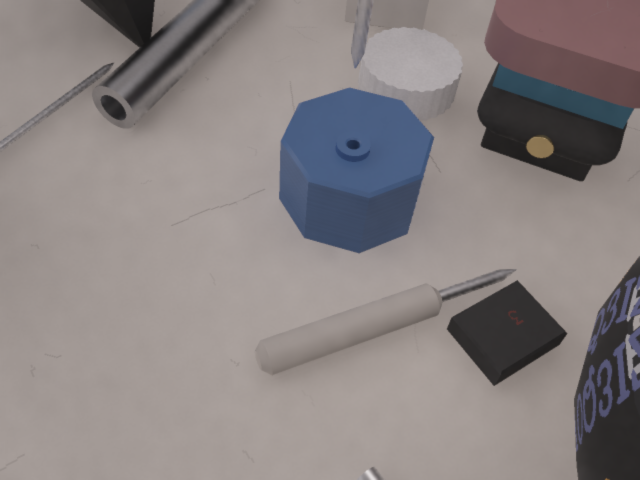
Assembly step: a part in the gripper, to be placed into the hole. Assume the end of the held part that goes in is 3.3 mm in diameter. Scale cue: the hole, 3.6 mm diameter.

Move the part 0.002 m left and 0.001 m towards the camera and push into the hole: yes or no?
No. That move goes the wrong way. Swing the part's tail end 4° away from the camera, pivoting on its tip. Move the part 0.002 m right and 0.001 m towards the camera. Then push it straight in.
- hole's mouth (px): [353, 143]
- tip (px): [355, 67]
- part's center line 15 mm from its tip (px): [363, 15]
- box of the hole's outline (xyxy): [346, 138, 360, 148]
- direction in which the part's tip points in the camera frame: [-0.07, 0.55, 0.83]
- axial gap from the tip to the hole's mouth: 0.023 m
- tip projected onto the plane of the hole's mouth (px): [346, 138]
